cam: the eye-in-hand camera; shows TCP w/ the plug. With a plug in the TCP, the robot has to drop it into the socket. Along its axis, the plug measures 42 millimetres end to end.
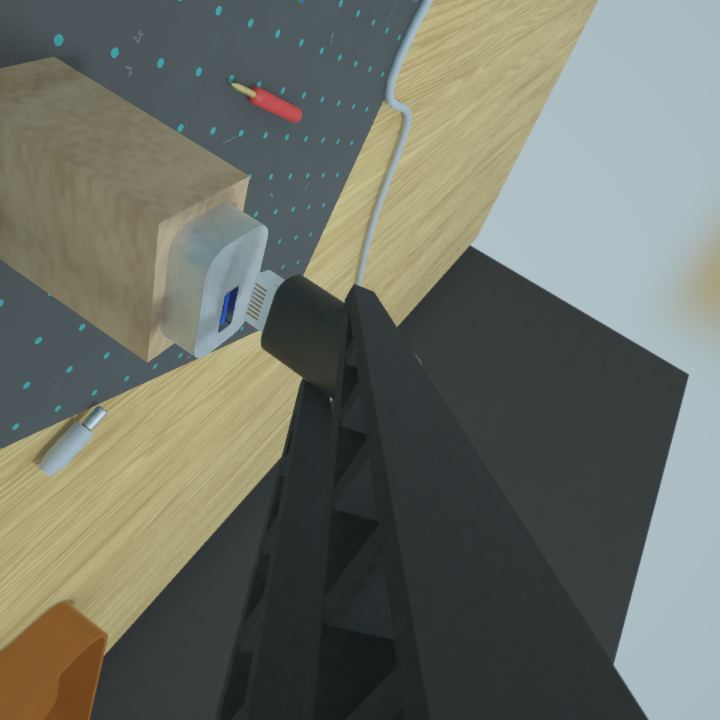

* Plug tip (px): [256, 294]
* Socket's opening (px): [228, 309]
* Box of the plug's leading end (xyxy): [242, 269, 270, 320]
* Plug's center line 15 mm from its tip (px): [304, 327]
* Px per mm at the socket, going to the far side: 1.6
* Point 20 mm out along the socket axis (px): [293, 353]
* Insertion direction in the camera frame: [-0.83, -0.54, 0.17]
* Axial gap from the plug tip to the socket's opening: 6.8 mm
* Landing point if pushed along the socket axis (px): [233, 279]
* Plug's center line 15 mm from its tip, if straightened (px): [308, 328]

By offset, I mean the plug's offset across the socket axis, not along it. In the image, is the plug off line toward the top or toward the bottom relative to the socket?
Toward the top

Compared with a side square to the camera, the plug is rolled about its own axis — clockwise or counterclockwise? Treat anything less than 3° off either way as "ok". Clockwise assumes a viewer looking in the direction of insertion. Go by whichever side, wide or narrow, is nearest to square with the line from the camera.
Counterclockwise

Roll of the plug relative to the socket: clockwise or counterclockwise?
Clockwise

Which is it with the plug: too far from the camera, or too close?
Too close to the camera, 7.3 mm.

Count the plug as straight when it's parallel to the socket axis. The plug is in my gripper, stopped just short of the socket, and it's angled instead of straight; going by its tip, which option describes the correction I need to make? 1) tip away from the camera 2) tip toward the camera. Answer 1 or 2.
2
